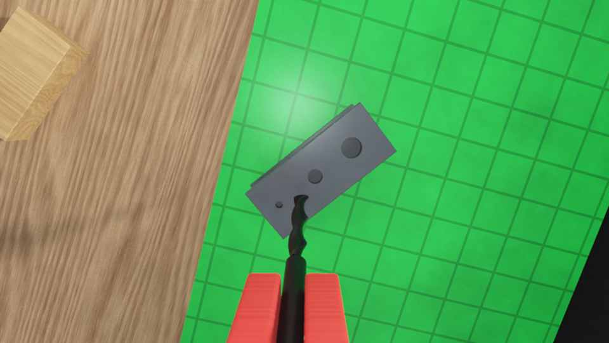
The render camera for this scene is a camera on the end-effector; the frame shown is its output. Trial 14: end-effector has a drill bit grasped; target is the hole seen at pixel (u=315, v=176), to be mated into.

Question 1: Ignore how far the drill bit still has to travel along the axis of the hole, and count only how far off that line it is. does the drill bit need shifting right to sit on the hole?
yes

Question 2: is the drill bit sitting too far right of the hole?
no

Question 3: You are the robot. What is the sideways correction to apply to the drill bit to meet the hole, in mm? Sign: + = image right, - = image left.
+8.8 mm

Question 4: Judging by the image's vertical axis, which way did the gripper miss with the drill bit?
Down

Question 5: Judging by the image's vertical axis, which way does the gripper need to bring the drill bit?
Up

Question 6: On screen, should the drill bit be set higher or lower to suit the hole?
higher

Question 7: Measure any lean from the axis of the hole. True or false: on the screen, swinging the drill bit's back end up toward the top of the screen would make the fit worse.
False

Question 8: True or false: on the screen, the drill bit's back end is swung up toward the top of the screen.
False

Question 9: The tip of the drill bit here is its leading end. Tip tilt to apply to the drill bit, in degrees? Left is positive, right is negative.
+3.8°

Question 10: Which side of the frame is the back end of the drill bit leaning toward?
Left

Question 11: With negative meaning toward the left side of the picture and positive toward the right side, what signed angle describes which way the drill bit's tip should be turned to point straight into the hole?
-3.8°
